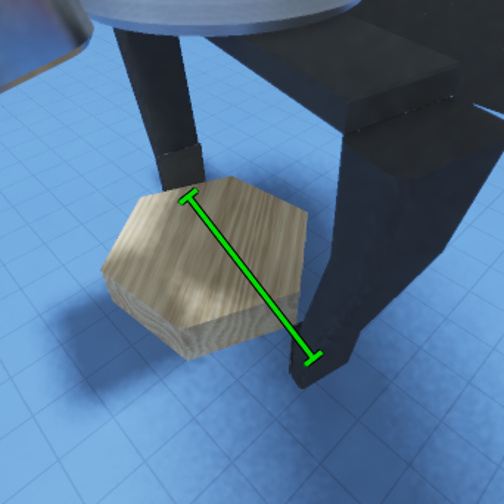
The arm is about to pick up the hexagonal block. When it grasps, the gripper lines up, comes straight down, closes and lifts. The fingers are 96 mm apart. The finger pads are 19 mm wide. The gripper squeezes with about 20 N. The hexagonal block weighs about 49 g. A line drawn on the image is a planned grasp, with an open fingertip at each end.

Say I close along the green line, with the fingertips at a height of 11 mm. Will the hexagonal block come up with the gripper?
Yes.
